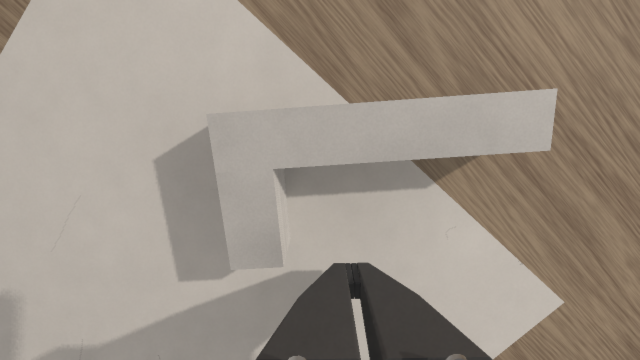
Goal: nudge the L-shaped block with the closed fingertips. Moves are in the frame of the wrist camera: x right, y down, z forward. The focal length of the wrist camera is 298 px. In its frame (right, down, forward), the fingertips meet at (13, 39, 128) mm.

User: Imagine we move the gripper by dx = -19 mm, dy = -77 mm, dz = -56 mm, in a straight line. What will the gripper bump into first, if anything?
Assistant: Nothing
